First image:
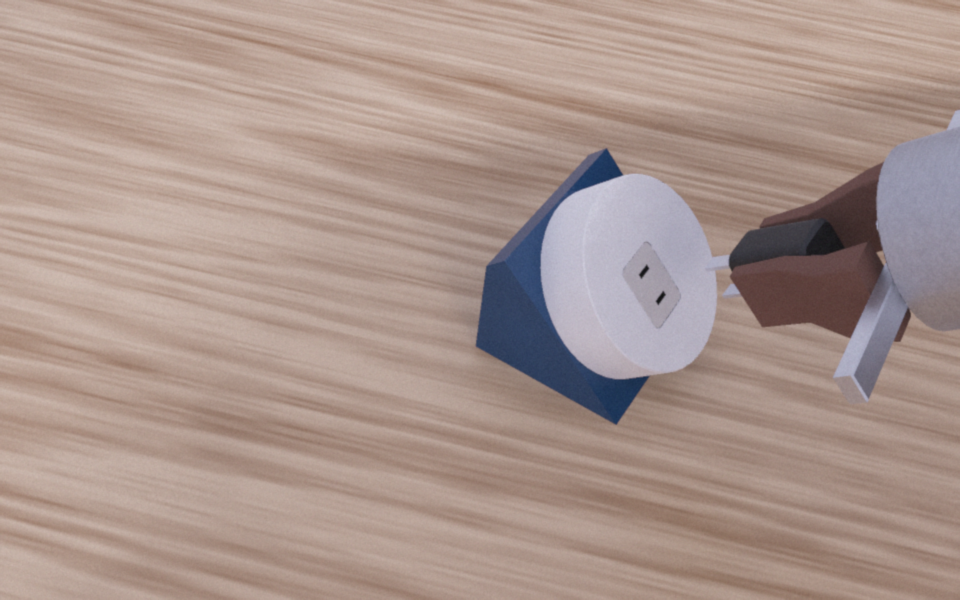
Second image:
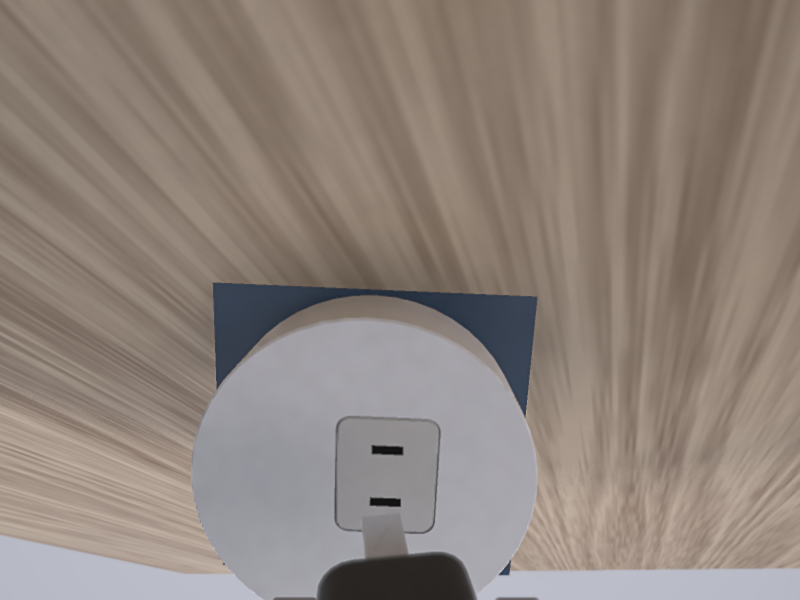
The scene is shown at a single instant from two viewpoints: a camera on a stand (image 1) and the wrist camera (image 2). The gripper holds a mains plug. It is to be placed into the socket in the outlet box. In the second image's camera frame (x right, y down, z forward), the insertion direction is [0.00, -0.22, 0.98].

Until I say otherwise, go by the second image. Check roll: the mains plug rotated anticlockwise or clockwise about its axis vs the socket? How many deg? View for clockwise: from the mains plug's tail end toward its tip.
anticlockwise, 3 degrees
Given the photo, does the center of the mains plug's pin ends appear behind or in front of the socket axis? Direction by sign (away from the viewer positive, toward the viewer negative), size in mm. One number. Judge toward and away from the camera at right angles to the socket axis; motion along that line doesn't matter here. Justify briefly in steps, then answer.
The second image: tip at [380, 551], socket at [386, 476]
The first image: tip at [717, 278], socket at [652, 284]
Let g be the gap along the axis, d the offset away from the second image's camera, and s the offset to the right in the second image
s ≈ -0.1 mm
In the second image it looks 11.9 mm out along the axis: 0.52 g + 0.86 d = 11.9
In the first image it looks 23.1 mm out along the axis: 0.78 g - 0.29 d - 0.56 s = 23.1
Solving: g = 28.3 mm, d = -3.3 mm
Final answer: -3.3
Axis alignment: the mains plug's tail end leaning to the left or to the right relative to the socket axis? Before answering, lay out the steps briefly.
Tip at [380, 551]
10 mm back along its center line: [387, 596]
If it were straight, that would be at [377, 596]
The difference has a component of 9.5 px to the right
At about 6.7 px/mm, that's 9.5 / 6.7 = 1.4 mm
Its tail end leans asin(1.4 / 10) = 8° that way, so its tip points to the left
Final answer: right
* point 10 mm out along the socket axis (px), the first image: [673, 280]
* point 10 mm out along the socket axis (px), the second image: [384, 503]
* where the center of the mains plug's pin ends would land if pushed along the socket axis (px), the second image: [386, 463]
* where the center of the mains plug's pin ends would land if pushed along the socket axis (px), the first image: [656, 291]
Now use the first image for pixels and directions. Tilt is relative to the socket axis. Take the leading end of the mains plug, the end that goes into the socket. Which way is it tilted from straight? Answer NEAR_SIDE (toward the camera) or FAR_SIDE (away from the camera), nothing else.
FAR_SIDE
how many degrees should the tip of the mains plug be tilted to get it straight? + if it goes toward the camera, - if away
+7°
